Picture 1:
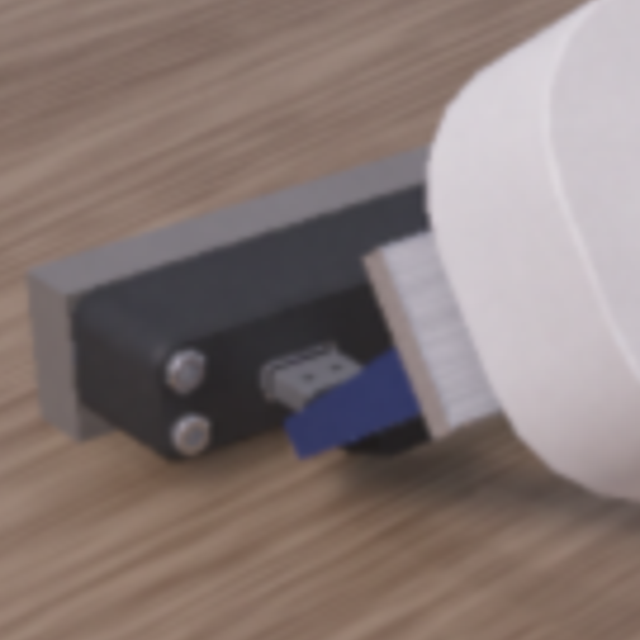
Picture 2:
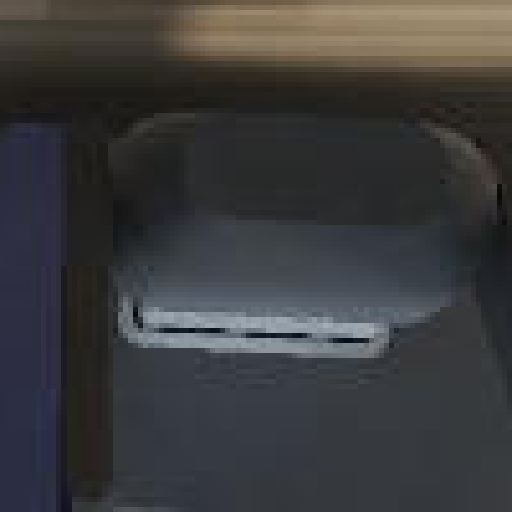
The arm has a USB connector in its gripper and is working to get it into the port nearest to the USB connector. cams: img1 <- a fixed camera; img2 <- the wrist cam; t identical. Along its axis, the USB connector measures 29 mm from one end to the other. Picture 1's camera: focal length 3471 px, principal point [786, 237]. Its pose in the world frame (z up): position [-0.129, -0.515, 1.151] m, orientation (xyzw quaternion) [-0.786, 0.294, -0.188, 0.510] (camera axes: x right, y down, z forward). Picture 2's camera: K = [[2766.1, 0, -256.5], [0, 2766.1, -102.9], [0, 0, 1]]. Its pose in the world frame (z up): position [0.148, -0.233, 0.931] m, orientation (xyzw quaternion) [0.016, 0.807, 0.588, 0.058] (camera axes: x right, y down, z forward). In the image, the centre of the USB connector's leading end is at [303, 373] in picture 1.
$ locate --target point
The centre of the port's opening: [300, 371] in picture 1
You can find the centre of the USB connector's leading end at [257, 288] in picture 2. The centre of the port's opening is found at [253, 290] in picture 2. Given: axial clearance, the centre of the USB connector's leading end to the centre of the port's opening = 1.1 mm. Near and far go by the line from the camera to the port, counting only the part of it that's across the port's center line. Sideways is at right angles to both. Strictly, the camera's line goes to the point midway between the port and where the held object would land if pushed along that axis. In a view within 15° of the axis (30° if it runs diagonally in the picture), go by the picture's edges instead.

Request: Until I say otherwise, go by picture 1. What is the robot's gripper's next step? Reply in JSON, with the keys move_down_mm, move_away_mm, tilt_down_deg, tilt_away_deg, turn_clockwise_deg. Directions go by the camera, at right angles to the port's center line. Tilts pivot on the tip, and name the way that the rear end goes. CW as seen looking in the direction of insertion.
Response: {"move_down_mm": 0.0, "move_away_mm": 0.2, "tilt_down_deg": 0, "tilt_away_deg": 0, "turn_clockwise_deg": 0}

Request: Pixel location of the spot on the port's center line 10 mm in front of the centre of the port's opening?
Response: [335, 392]

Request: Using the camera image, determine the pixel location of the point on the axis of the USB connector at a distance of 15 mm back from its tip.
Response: [356, 405]

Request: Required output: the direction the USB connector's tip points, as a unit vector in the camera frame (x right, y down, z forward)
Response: [-0.65, -0.31, 0.69]

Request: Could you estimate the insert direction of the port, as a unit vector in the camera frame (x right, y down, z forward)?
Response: [-0.65, -0.31, 0.69]

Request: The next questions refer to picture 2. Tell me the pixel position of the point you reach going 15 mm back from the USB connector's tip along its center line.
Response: [284, 233]

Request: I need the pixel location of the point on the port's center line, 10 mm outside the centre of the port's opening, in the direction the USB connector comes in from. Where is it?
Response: [270, 255]

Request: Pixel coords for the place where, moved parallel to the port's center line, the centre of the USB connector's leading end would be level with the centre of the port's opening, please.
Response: [256, 292]

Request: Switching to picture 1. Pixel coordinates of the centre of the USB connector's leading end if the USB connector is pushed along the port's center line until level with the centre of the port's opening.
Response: [299, 371]
